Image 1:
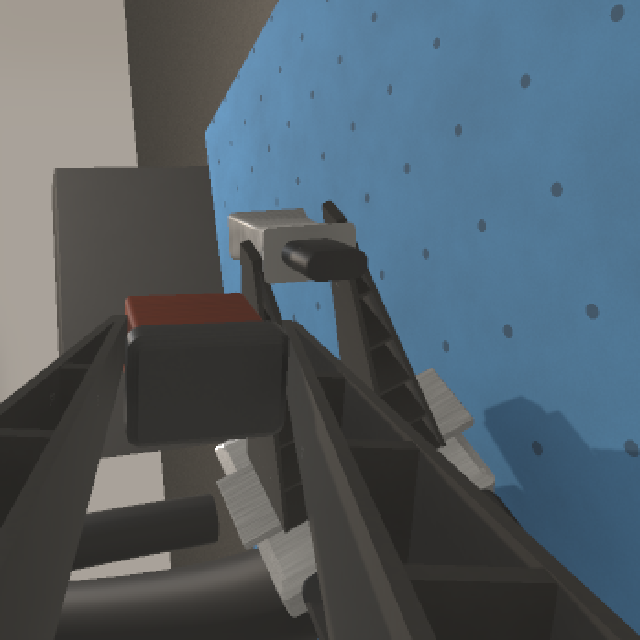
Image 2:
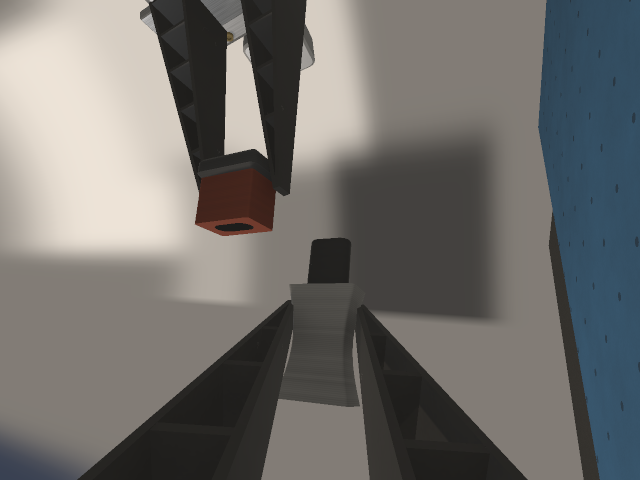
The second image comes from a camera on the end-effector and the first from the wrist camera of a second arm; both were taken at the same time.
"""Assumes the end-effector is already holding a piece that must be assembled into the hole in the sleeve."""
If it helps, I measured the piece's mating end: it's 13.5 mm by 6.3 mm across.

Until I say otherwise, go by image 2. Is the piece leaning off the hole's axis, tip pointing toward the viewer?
no
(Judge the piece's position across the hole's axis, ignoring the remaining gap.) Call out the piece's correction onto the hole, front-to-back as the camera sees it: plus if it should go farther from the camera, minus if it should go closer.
+7.7 mm
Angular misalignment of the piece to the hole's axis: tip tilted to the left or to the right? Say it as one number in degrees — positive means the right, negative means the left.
3
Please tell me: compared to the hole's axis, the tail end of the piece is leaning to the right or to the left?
left
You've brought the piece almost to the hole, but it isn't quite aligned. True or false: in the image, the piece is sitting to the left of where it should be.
False
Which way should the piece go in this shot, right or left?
It should go left.
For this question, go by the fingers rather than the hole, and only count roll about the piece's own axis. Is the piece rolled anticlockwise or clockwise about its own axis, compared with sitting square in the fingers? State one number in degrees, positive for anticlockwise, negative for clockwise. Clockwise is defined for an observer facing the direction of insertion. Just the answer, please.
22
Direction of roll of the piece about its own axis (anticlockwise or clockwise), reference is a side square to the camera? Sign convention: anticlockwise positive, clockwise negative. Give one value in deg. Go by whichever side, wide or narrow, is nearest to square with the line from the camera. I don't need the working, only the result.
22
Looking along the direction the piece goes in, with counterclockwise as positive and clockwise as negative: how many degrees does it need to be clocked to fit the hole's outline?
3°
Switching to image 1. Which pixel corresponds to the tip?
(338, 265)
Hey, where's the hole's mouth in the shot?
(184, 333)
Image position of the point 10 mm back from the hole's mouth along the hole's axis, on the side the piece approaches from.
(176, 314)
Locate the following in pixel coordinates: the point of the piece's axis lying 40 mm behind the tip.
(277, 238)
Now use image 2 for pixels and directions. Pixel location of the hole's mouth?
(234, 227)
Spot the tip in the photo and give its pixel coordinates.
(331, 241)
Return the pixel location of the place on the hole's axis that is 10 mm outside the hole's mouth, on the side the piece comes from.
(230, 256)
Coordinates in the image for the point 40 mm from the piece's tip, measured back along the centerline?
(320, 371)
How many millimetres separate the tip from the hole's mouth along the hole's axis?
4.6 mm
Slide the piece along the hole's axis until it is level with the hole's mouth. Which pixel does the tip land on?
(331, 228)
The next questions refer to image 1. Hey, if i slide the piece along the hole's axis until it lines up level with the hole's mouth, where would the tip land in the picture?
(347, 272)
